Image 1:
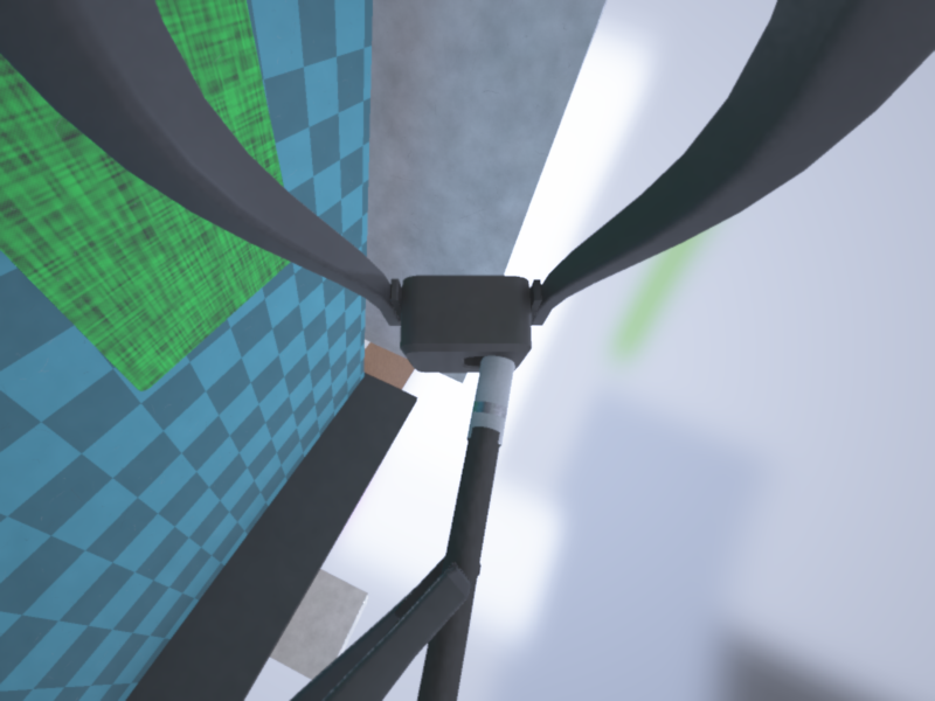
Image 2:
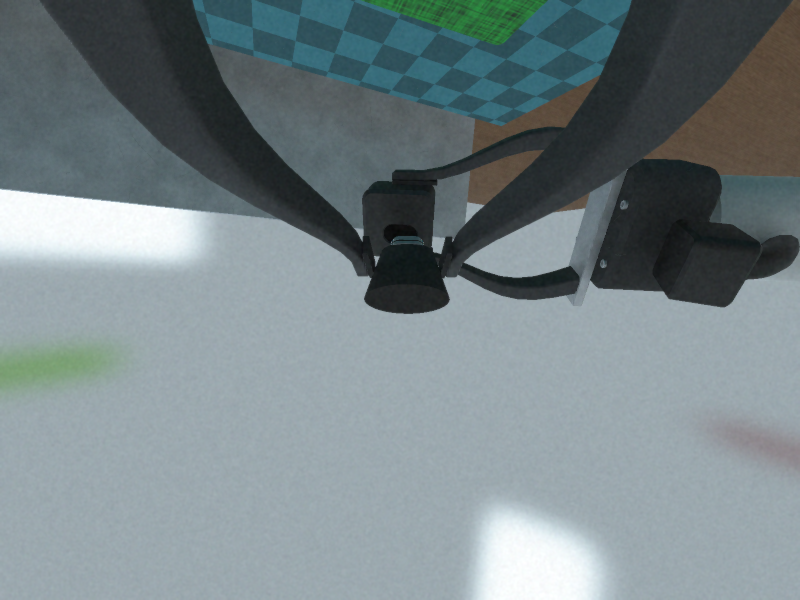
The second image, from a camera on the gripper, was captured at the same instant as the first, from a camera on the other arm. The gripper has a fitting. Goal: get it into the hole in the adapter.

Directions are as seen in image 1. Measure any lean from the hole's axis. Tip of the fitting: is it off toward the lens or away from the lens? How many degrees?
Away from the lens, 6°

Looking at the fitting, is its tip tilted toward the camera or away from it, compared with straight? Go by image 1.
away

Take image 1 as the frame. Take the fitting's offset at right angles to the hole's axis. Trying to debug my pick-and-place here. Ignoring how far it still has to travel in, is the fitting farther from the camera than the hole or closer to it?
Closer

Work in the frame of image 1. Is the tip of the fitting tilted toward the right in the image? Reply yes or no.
yes

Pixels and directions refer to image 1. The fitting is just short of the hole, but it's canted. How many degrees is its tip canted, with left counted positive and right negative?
-11°

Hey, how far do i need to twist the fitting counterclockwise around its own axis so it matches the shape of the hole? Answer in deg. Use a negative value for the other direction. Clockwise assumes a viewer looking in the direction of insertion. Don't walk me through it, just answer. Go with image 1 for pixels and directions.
-1

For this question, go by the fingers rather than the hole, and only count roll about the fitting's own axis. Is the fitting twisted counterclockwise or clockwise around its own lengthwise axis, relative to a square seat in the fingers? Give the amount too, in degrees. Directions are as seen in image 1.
0 degrees
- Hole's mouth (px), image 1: (479, 363)
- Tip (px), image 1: (497, 365)
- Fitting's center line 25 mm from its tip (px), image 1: (483, 441)
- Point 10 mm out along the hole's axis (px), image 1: (480, 392)
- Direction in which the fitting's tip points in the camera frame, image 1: [0.20, -0.93, 0.32]
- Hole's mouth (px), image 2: (400, 234)
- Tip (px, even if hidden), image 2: (407, 244)
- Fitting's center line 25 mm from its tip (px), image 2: (407, 253)
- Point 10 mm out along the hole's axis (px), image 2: (398, 240)
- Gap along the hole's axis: 2 mm
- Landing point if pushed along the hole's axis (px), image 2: (407, 243)
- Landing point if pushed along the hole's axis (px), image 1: (497, 360)
